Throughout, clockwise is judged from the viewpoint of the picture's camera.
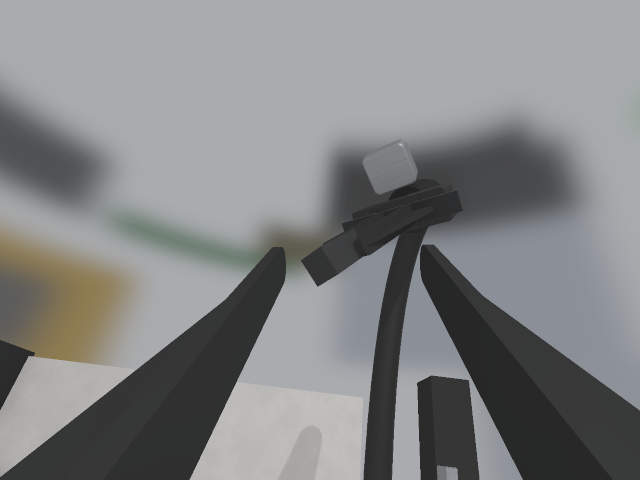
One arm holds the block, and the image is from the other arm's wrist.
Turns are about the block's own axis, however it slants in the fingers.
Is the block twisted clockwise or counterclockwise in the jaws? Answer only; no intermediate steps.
counterclockwise
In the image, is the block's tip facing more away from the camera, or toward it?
toward
